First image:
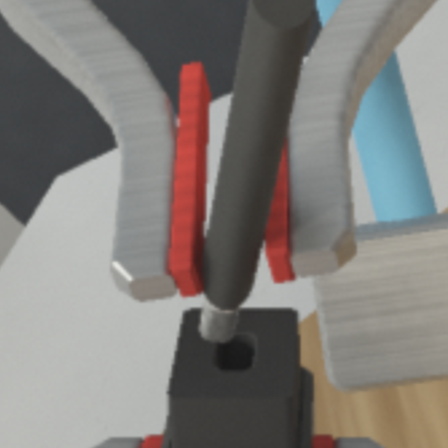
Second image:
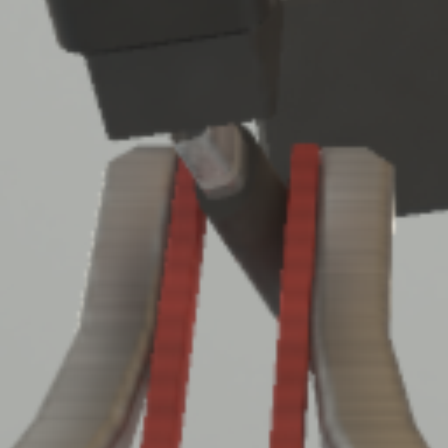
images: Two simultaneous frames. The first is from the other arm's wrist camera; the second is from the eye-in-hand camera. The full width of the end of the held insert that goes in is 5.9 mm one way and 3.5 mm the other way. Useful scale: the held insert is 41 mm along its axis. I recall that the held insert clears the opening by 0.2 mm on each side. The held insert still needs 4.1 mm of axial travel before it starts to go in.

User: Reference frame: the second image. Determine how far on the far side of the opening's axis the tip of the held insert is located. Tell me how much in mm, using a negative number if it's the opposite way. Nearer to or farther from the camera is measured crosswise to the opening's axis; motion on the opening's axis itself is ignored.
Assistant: 1
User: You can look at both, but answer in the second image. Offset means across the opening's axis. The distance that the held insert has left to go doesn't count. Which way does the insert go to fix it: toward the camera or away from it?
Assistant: Toward the camera, 1 mm.
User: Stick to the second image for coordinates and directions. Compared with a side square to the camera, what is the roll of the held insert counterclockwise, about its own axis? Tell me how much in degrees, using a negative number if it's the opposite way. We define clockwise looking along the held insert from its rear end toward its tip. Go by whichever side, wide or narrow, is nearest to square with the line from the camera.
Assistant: 26
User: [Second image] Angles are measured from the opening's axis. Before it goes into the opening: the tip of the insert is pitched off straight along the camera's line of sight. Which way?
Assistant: Toward the lens
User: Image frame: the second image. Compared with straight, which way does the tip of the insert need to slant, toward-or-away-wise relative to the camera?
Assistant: Away from the camera
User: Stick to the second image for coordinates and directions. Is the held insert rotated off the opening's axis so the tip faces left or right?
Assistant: Left
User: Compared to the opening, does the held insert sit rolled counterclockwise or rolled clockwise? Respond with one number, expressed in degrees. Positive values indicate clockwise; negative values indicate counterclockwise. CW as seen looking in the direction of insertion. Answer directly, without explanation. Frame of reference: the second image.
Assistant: -1
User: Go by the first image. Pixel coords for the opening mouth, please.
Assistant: (235, 351)
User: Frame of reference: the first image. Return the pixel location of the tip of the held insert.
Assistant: (218, 321)
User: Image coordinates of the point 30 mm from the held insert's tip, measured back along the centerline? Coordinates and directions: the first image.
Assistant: (263, 94)
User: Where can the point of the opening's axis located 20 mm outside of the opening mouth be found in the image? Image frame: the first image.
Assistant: (226, 186)
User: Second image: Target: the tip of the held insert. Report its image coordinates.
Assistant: (190, 113)
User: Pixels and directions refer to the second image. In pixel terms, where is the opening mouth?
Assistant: (199, 70)
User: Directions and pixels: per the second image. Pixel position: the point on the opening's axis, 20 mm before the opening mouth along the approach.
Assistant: (249, 268)
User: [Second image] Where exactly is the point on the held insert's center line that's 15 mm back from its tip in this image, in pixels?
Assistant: (264, 228)
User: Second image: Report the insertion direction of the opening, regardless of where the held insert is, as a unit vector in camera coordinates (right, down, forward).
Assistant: [-0.14, -0.88, -0.45]
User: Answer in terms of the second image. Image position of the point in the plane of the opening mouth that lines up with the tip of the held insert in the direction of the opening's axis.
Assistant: (179, 71)
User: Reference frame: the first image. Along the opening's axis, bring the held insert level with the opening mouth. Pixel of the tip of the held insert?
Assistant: (220, 353)
